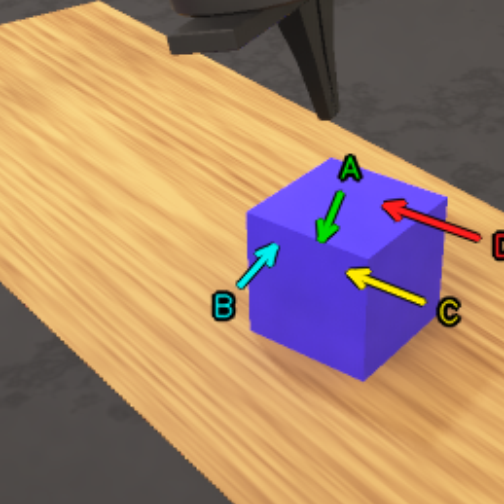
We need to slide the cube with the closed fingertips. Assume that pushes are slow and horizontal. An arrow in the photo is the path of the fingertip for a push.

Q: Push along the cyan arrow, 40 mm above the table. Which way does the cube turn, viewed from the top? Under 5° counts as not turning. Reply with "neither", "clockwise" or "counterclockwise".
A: clockwise
